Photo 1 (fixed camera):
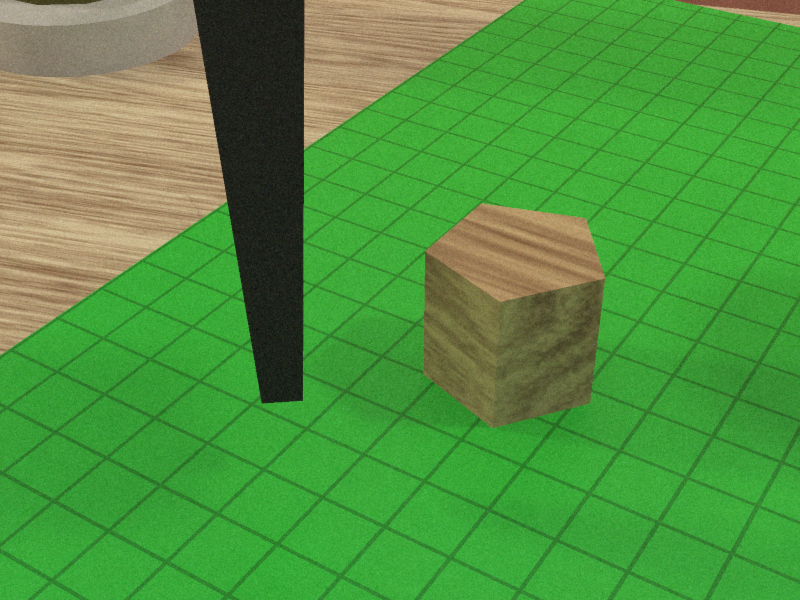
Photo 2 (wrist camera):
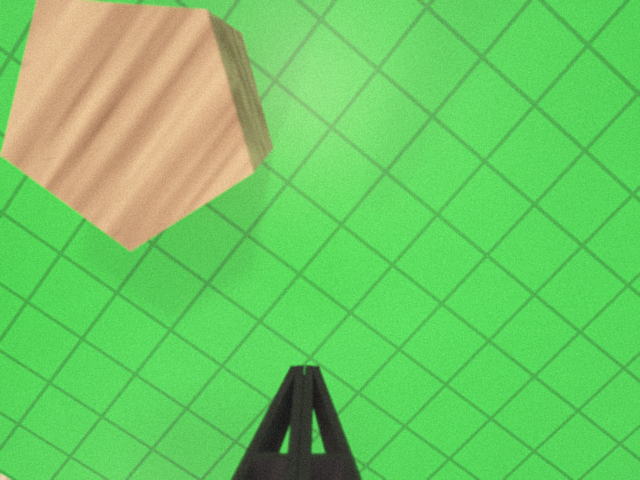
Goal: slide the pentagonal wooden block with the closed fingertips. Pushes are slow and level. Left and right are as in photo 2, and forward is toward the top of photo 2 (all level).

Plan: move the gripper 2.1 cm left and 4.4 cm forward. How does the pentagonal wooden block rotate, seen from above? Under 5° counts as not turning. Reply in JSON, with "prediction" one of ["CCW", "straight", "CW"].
{"prediction": "straight"}

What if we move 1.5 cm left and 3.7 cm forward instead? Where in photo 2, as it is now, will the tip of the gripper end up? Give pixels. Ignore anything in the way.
(222, 208)

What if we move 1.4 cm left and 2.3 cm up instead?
(215, 457)

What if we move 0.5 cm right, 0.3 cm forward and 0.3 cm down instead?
(329, 364)

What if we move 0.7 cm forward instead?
(304, 352)
